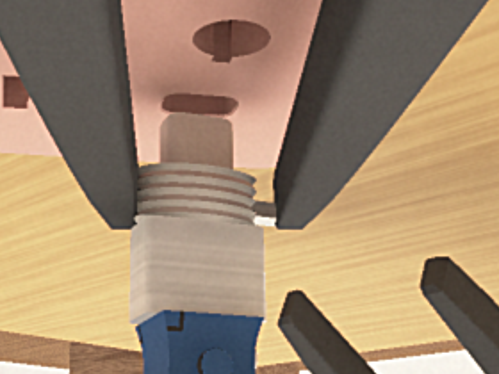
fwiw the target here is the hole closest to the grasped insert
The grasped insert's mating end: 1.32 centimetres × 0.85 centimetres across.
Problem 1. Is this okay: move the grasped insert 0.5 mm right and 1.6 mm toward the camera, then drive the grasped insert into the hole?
Not yet. That move goes the wrong way. Twist the grasped insert 9.6° counterclockwise, as seen from its tail end. Shift the grasped insert 0.5 mm right and 1.6 mm away from the camera. Then slide it straight in.
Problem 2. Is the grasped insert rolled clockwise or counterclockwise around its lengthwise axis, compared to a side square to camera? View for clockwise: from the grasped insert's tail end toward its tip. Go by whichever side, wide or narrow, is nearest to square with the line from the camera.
Clockwise
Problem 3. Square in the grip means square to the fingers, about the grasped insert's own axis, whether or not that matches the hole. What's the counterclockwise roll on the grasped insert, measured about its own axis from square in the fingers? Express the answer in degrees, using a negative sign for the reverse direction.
-19.6
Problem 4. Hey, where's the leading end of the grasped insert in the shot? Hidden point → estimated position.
(196,123)
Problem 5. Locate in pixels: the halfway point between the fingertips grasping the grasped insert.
(206,202)
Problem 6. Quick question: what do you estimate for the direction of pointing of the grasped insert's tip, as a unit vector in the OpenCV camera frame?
[0.00, -0.95, 0.32]
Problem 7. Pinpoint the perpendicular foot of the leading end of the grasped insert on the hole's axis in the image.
(199,126)
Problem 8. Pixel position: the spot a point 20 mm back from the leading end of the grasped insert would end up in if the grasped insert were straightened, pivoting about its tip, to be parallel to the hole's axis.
(197,225)
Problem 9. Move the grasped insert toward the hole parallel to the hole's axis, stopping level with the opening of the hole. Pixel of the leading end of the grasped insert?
(196,102)
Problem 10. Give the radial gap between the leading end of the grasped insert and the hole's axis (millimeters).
1.7 mm
